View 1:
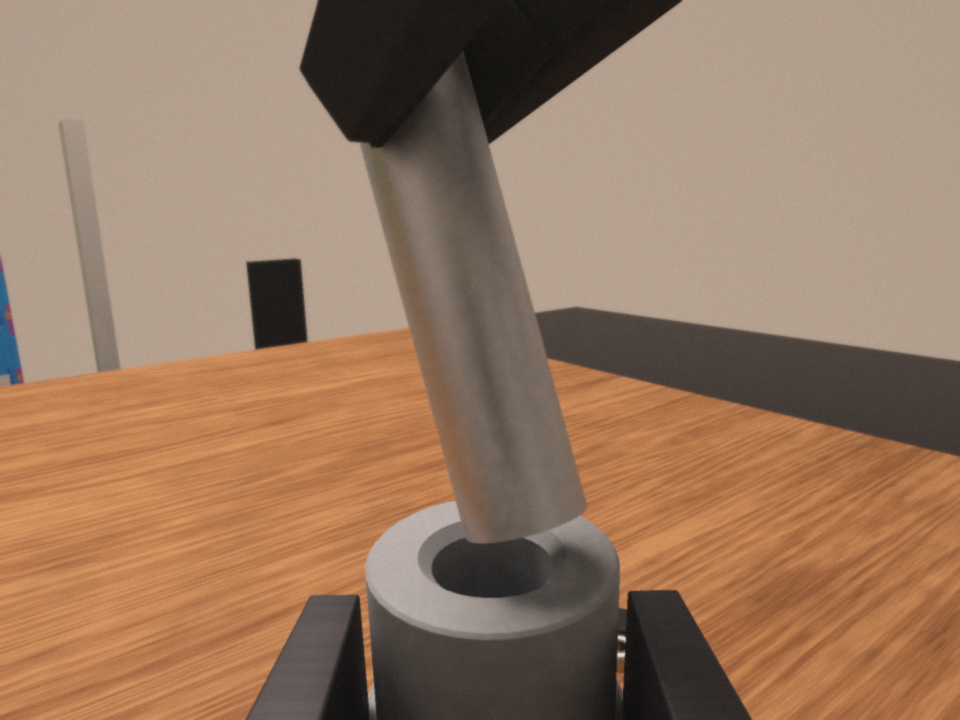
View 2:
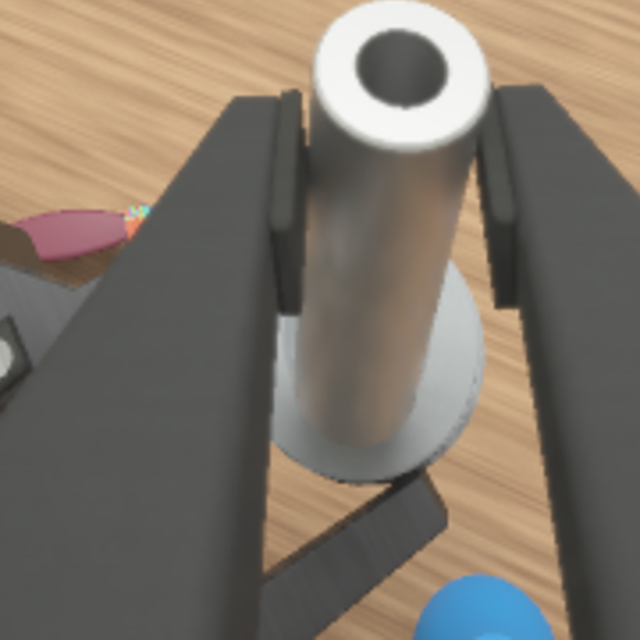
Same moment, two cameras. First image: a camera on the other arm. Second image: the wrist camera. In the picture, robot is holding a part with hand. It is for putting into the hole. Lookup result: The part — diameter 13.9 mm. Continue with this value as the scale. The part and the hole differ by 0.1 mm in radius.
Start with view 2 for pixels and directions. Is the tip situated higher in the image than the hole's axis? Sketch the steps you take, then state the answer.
Tip at [355, 379], hole at [355, 338]
Gap along the axis ≈ 5.2 mm
Pushed straight in, it lands at [357, 380]
Its miss has a component of 41.9 px toward the bottom of the picture
Scale that way ≈ 9.55 px/mm
Offset = 41.9 / 9.55 = 4.4 mm
Answer: no
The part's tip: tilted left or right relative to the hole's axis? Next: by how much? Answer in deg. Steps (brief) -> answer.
Tip at [355, 379]
50 mm back along its center line: [391, 136]
If it were straight, that would be at [322, 368]
The difference has a component of 72.2 px right
At about 12.71 px/mm, that's 72.2 / 12.71 = 5.7 mm
Its rear end leans asin(5.7 / 50) = 7° that way, so its tip points left
Answer: 7 degrees left
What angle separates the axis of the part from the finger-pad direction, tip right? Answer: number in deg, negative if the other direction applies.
-7
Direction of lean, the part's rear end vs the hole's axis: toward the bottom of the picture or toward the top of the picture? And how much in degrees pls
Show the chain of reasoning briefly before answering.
Tip at [355, 379]
50 mm back along its center line: [391, 136]
If it were straight, that would be at [322, 368]
The difference has a component of 234.8 px toward the top of the picture
At about 13.57 px/mm, that's 234.8 / 13.57 = 17.3 mm
Its rear end leans asin(17.3 / 50) = 20° that way, so its tip points toward the bottom of the picture
Answer: 20 degrees up
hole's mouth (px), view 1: [492, 553]
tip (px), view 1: [526, 520]
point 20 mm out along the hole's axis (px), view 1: [488, 387]
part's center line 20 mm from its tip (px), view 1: [478, 345]
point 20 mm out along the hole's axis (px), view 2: [346, 329]
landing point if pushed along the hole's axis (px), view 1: [526, 562]
